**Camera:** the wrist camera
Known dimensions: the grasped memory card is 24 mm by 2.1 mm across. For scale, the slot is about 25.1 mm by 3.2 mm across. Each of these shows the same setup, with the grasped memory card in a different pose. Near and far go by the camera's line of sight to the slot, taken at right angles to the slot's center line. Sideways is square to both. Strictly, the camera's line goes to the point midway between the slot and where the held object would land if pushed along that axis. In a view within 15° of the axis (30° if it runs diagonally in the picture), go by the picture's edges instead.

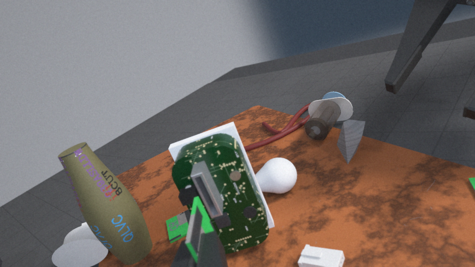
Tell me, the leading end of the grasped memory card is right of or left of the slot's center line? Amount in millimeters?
Right, 0.9 mm
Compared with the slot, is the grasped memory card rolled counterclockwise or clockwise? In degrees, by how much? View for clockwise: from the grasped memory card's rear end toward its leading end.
0 degrees
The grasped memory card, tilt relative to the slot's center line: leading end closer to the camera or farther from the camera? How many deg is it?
0 degrees
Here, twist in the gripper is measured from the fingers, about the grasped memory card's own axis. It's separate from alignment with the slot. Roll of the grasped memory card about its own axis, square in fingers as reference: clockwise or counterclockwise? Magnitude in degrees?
0 degrees
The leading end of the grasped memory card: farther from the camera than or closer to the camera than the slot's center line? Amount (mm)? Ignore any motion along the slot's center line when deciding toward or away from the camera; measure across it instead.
Farther, 1.7 mm
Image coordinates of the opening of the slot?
(206, 196)
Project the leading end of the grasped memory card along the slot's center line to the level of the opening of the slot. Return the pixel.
(208, 199)

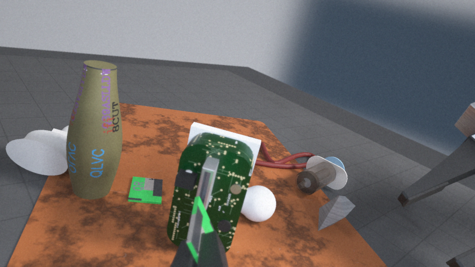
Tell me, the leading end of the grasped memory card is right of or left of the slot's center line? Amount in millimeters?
Right, 5.8 mm
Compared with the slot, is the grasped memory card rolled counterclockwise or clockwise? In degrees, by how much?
Counterclockwise, 32 degrees
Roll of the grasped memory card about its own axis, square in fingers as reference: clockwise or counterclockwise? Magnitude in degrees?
Clockwise, 2 degrees
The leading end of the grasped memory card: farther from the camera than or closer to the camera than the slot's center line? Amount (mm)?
Farther, 4.2 mm
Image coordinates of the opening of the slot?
(203, 192)
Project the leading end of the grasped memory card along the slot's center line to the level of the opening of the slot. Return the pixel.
(210, 203)

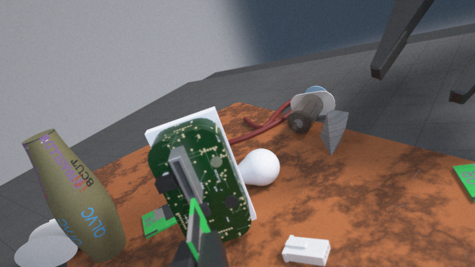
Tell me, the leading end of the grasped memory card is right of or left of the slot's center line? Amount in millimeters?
Right, 10.0 mm
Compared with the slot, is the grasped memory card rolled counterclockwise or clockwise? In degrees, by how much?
Counterclockwise, 2 degrees
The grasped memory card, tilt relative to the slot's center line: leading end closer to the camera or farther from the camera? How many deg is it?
Farther, 1 degree
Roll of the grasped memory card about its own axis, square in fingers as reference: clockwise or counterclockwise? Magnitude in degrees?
0 degrees
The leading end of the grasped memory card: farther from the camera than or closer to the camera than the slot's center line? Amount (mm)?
Farther, 14.2 mm
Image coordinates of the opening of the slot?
(185, 183)
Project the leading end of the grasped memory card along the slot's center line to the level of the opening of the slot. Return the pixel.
(203, 209)

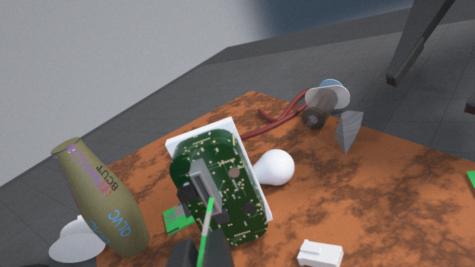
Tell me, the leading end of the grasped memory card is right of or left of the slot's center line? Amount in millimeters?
Right, 2.2 mm
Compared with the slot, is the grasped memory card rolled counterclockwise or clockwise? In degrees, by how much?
Clockwise, 30 degrees
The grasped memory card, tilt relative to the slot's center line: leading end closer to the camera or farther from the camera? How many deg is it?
Farther, 10 degrees
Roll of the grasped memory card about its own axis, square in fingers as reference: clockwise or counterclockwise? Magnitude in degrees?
Clockwise, 30 degrees
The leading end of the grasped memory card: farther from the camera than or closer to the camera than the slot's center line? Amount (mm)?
Farther, 4.7 mm
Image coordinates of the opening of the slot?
(205, 194)
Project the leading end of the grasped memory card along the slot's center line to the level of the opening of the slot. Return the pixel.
(209, 202)

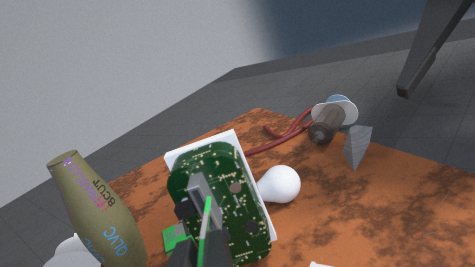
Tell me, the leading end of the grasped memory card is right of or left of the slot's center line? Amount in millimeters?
Right, 1.8 mm
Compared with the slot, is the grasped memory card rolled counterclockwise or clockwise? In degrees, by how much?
Clockwise, 26 degrees
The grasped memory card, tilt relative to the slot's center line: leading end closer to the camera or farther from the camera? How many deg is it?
Farther, 3 degrees
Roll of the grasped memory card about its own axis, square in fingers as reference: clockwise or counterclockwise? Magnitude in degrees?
Clockwise, 26 degrees
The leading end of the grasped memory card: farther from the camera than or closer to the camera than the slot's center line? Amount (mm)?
Farther, 3.1 mm
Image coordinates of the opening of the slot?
(204, 211)
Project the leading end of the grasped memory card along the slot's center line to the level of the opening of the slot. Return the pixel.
(207, 216)

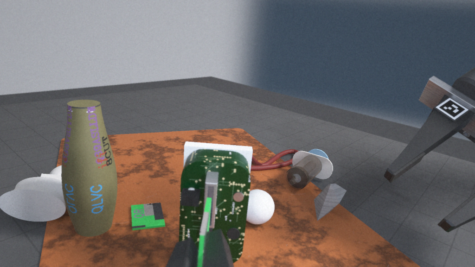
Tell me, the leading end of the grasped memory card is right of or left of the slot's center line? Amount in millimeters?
Left, 0.3 mm
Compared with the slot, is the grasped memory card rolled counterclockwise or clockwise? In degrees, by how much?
0 degrees
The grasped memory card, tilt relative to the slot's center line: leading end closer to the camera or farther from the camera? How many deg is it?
Farther, 4 degrees
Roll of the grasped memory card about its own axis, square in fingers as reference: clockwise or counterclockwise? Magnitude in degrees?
Clockwise, 26 degrees
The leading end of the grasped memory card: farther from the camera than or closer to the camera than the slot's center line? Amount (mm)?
Closer, 3.0 mm
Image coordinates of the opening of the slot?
(209, 206)
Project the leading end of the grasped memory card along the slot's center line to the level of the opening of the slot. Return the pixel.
(209, 201)

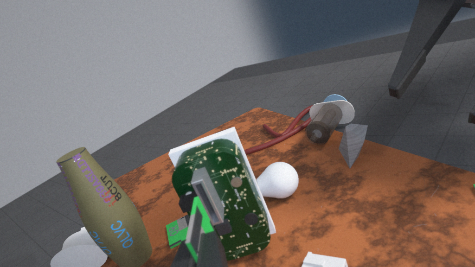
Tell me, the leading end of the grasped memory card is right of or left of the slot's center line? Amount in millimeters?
0.0 mm
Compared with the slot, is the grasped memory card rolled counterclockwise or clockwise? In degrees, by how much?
0 degrees
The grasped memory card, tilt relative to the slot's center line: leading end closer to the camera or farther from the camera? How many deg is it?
0 degrees
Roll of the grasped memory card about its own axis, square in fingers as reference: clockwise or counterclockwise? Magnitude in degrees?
0 degrees
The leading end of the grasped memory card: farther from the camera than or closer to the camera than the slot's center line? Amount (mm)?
0.0 mm
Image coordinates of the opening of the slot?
(207, 203)
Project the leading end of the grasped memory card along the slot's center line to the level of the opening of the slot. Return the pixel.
(207, 203)

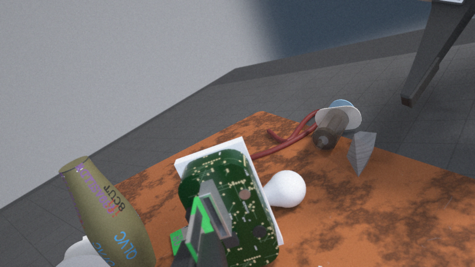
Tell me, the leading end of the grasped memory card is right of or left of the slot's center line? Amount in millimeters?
Left, 4.7 mm
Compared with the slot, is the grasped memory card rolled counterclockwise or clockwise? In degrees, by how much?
0 degrees
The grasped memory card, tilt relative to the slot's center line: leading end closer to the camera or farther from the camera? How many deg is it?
0 degrees
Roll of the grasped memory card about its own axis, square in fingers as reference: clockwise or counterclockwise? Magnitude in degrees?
0 degrees
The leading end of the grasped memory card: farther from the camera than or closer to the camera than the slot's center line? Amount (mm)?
Closer, 2.8 mm
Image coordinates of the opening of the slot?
(215, 217)
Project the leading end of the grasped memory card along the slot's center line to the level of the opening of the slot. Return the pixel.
(206, 212)
